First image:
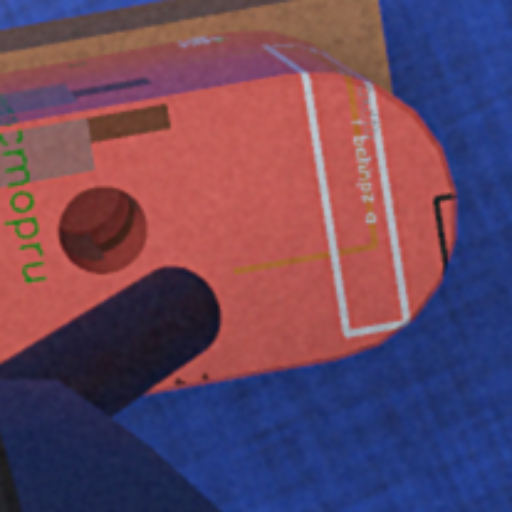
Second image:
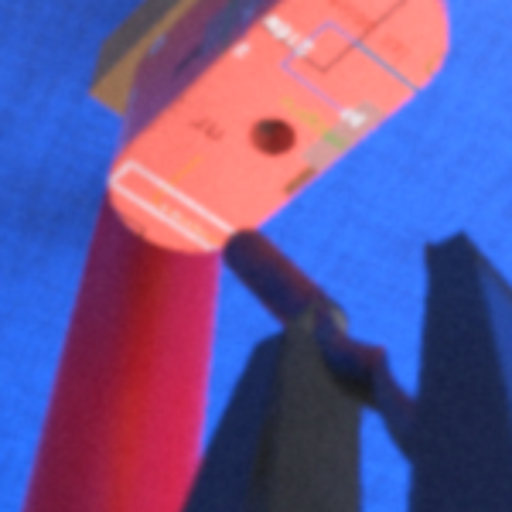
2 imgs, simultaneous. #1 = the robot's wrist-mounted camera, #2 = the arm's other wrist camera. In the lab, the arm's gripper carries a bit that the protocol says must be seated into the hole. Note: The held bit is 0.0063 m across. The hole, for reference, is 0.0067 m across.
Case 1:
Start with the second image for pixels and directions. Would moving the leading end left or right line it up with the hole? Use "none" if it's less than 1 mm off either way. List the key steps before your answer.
Leading end at (243, 249), hole at (272, 136)
Gap along the axis ≈ 21.7 mm
Pushed straight in, it lands at (256, 141)
Its miss has a component of 16.2 px left
Scale that way ≈ 7.44 px/mm
Offset = 16.2 / 7.44 = 2.2 mm
So: Right
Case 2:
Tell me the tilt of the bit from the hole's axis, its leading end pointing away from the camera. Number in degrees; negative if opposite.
25
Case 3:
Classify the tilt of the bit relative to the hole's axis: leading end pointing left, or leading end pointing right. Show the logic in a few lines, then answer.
Leading end at (243, 249)
30 mm back along its center line: (333, 338)
If it were straight, that would be at (222, 438)
The difference has a component of 98.3 px right
At about 9.49 px/mm, that's 98.3 / 9.49 = 10.4 mm
Its back end leans asin(10.4 / 30) = 20° that way, so its leading end points left
So: Left
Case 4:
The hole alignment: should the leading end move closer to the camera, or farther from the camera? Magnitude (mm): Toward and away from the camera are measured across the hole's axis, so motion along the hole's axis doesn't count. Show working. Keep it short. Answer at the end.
The second image: leading end at (243, 249), hole at (272, 136)
The first image: leading end at (180, 309), hole at (102, 230)
Let g be the gap along the axis, d the offset away from the second image's camera, and s the offset to the right in the second image
s ≈ -2.2 mm
In the second image it looks 14.1 mm out along the axis: 0.61 g + 0.79 d + 0.01 s = 14.1
In the first image it looks 1.6 mm across the axis (right is positive): 0.97 d - 0.25 s = 1.6
Solving: g = 21.7 mm, d = 1.1 mm
So: 1.1 mm closer
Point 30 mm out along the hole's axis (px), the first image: (164, 330)
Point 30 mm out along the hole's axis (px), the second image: (257, 291)
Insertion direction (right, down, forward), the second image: [0.00, -0.63, 0.78]
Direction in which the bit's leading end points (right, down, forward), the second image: [-0.39, -0.26, 0.88]
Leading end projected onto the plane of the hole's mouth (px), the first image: (134, 239)
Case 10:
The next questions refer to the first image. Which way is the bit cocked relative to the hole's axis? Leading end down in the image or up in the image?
Up
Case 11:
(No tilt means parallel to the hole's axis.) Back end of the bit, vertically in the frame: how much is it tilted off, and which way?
3°, down
